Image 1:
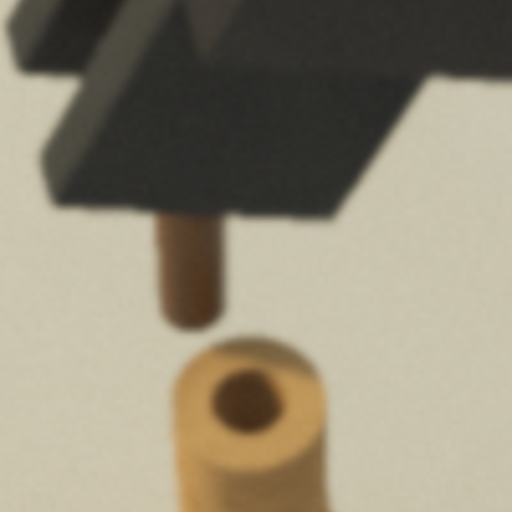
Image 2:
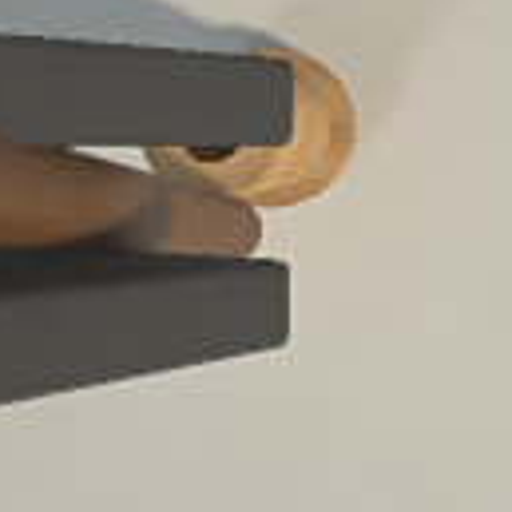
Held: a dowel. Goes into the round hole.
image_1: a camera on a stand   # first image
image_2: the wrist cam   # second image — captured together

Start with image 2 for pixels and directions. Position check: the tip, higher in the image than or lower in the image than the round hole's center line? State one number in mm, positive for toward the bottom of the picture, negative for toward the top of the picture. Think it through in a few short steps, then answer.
Tip at (229, 230), round hole at (209, 127)
Gap along the axis ≈ 2.5 mm
Pushed straight in, it lands at (235, 228)
Its miss has a component of 101.1 px toward the bottom of the picture
Scale that way ≈ 11.92 px/mm
Offset = 101.1 / 11.92 = 8.5 mm
Answer: 8.5
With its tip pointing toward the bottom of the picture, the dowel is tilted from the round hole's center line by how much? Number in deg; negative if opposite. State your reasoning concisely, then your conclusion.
Tip at (229, 230)
30 mm back along its center line: (123, 210)
If it were straight, that would be at (119, 263)
The difference has a component of 52.2 px toward the top of the picture
At about 16.18 px/mm, that's 52.2 / 16.18 = 3.2 mm
Its back end leans asin(3.2 / 30) = 6° that way, so its tip points toward the bottom of the picture
Answer: 6
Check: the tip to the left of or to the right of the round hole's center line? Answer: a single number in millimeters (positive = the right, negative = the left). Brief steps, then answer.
Tip at (229, 230), round hole at (209, 127)
Gap along the axis ≈ 2.5 mm
Pushed straight in, it lands at (235, 228)
Its miss has a component of 26.4 px to the right
Scale that way ≈ 11.77 px/mm
Offset = 26.4 / 11.77 = 2.2 mm
Answer: 2.2
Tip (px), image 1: (193, 302)
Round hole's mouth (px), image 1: (248, 401)
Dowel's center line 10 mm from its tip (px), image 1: (190, 242)
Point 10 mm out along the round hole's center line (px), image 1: (245, 332)
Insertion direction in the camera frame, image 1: [-0.04, 0.60, 0.80]
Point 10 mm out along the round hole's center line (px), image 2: (179, 127)
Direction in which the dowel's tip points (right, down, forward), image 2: [0.04, 0.14, 0.99]
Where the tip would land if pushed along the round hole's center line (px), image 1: (194, 319)
